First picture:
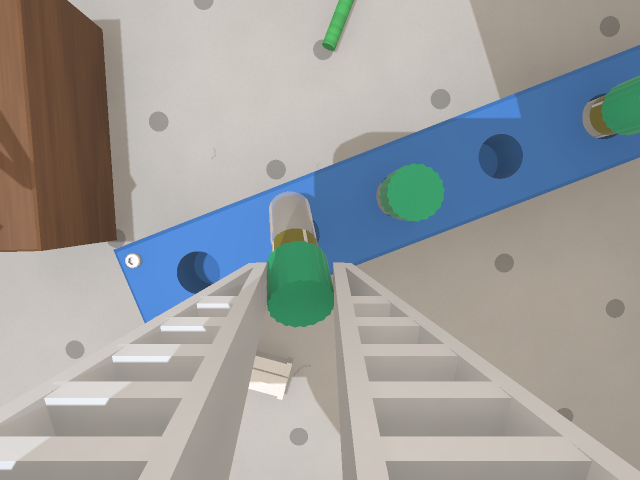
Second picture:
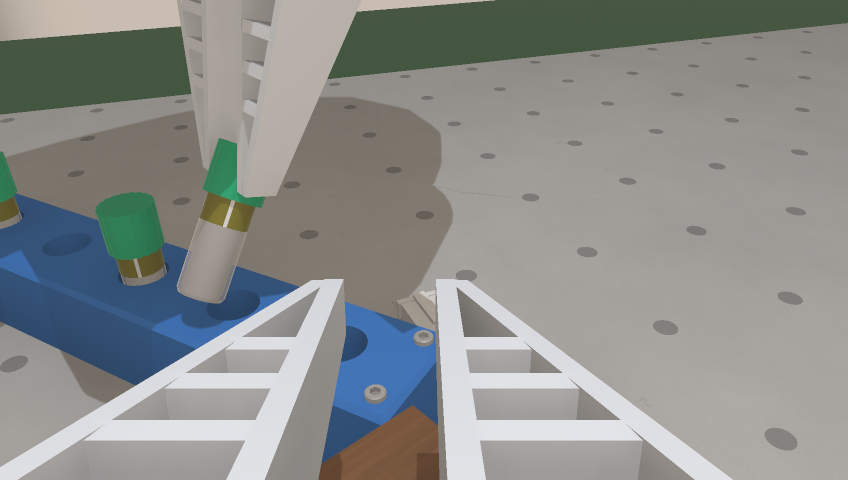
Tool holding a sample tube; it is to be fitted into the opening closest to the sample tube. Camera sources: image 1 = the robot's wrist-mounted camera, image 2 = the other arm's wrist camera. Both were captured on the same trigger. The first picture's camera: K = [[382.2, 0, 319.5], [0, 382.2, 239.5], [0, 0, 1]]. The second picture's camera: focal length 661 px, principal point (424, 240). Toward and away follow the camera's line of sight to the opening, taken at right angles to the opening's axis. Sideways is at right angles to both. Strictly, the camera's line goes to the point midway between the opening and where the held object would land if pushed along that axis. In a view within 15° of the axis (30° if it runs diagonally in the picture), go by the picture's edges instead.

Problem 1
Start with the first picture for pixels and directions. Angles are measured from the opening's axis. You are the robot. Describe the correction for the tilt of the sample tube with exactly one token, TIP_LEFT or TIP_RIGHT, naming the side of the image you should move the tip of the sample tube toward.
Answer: TIP_RIGHT
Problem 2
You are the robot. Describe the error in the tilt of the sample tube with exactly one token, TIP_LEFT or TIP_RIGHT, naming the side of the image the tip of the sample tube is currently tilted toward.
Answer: TIP_LEFT
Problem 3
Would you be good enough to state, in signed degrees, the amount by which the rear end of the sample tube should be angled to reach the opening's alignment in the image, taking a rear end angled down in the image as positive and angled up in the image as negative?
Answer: -33°
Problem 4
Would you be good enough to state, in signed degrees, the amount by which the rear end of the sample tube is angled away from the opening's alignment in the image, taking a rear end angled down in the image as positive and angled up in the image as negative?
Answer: +33°
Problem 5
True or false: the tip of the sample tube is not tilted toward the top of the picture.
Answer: False
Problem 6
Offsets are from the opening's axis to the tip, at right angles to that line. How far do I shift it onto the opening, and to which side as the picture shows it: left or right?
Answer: 1.9 mm to the right
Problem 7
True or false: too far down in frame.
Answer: False
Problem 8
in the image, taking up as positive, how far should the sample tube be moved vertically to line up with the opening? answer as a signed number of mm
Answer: -8.4 mm
